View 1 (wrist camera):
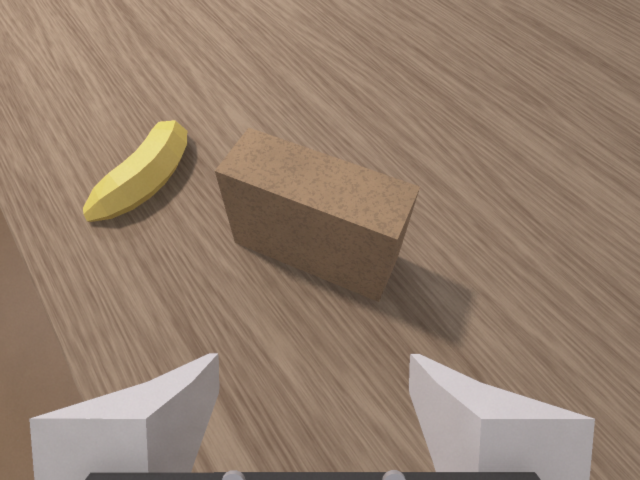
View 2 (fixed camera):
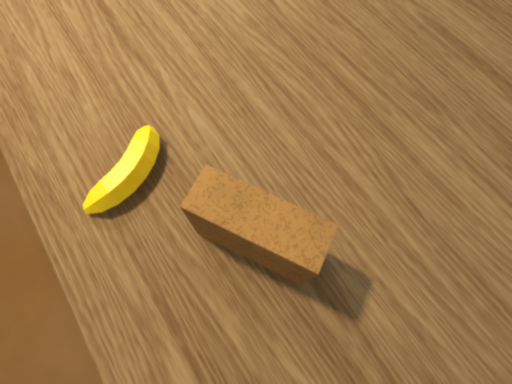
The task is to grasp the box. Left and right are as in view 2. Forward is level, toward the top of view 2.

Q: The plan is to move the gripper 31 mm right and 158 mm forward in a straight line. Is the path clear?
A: Yes
